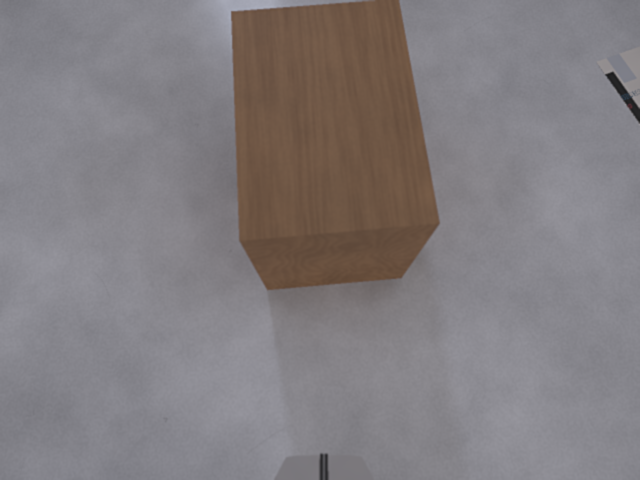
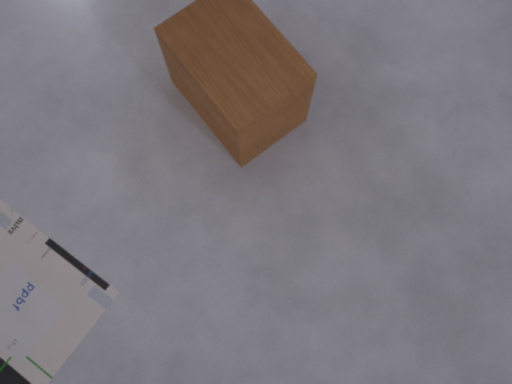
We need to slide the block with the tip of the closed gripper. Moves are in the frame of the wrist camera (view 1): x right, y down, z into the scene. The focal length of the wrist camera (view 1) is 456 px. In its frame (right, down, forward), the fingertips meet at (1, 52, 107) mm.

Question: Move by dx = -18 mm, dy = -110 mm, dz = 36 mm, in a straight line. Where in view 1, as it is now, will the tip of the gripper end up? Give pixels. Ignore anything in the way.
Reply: (266, 57)

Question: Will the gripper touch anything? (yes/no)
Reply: yes

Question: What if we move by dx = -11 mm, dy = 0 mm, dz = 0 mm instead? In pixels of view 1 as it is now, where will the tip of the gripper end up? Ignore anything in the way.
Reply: (276, 462)

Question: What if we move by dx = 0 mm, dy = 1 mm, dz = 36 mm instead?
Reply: (322, 409)
